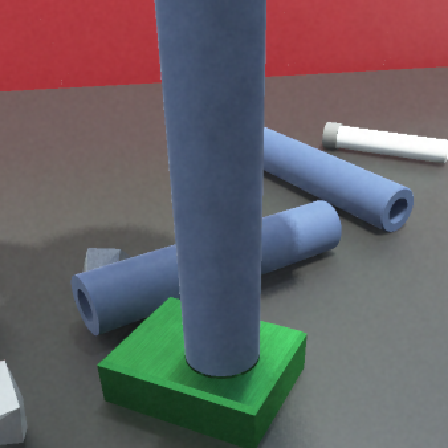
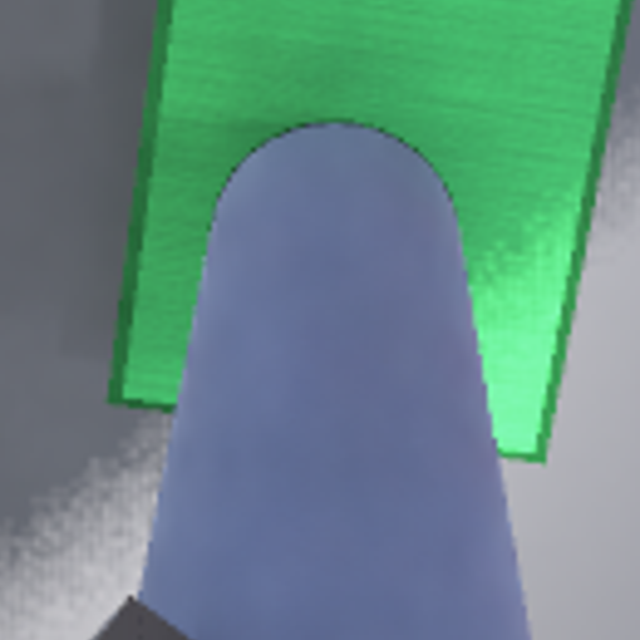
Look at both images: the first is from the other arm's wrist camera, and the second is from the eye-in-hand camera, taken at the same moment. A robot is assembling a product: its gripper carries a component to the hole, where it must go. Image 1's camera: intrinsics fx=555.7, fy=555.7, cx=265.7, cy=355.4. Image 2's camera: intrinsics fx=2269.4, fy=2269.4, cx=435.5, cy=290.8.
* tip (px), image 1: (222, 352)
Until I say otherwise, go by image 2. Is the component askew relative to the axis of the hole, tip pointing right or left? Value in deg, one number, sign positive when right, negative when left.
0
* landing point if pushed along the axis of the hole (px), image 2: (335, 242)
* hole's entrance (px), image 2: (334, 242)
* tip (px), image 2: (335, 245)
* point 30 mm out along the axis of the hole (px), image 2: (335, 343)
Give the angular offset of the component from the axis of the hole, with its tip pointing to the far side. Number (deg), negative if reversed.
0
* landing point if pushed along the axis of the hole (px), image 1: (222, 354)
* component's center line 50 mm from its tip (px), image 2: (333, 434)
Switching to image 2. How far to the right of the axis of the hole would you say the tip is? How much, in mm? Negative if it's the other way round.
0
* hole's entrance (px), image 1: (222, 354)
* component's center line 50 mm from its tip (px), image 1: (217, 204)
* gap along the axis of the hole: 1 mm
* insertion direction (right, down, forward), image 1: [-0.02, 0.78, 0.62]
